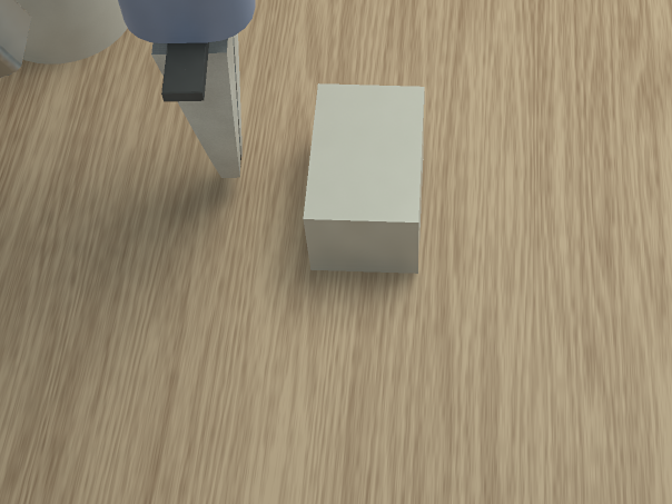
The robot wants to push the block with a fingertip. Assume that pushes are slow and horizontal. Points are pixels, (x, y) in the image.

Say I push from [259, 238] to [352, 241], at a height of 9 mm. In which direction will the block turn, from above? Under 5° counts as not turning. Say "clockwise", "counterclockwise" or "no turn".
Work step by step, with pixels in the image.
In the image, it goes mostly right.
The center of mass is at [367, 177]. Projected to the push's height, it's at [368, 193].
The push's line passes below the center of mass.
Pushing right, below the center of mass, turns it counterclockwise.
Answer: counterclockwise
